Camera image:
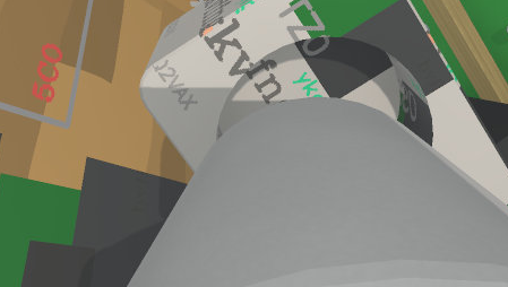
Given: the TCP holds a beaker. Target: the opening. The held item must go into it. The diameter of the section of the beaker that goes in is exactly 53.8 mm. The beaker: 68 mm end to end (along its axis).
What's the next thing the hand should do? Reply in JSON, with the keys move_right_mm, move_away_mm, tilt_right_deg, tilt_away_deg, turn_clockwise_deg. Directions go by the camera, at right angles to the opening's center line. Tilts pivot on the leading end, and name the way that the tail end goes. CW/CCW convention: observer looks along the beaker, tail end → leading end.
{"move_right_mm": 8.0, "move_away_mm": 0.4, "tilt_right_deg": 3, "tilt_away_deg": 1, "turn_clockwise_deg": 0}
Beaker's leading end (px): (316, 220)
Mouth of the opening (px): (325, 142)
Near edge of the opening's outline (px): (290, 43)
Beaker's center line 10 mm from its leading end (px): (322, 250)
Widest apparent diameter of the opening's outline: 218 px
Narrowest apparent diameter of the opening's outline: 200 px
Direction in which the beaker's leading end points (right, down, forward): [0.03, -0.20, 0.98]
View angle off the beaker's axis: 33 degrees
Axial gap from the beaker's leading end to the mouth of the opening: 31.9 mm
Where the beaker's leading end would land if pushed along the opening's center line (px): (295, 151)
